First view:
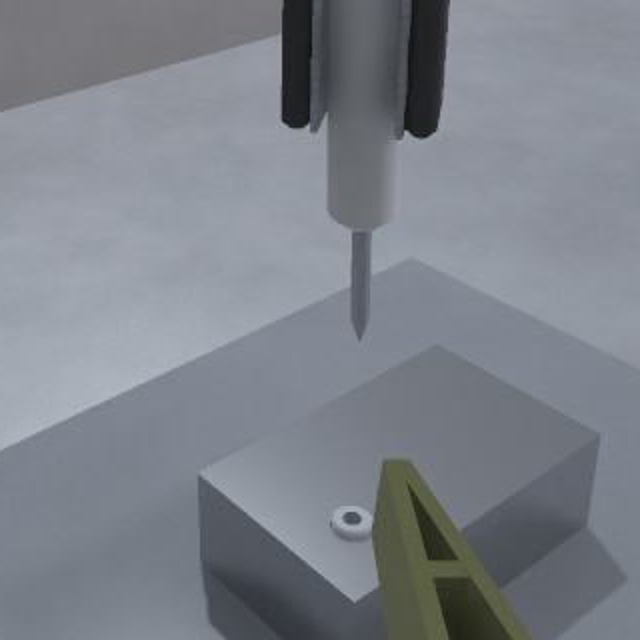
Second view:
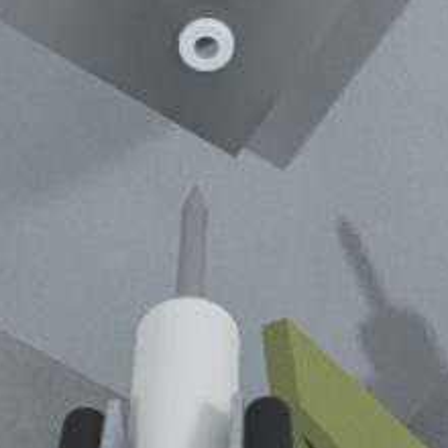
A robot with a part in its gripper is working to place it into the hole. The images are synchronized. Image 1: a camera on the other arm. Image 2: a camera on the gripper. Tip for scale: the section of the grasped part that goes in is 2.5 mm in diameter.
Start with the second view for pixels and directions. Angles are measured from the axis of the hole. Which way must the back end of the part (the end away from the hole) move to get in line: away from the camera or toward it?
Toward it

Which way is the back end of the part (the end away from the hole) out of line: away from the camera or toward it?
Away from the camera
